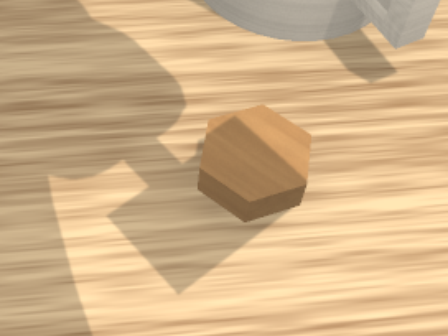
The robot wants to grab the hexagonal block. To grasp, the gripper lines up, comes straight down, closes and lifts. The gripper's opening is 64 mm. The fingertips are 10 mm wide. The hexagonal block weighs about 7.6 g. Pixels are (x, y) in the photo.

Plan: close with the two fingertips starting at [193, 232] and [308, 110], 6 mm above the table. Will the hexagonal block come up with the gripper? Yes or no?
Yes
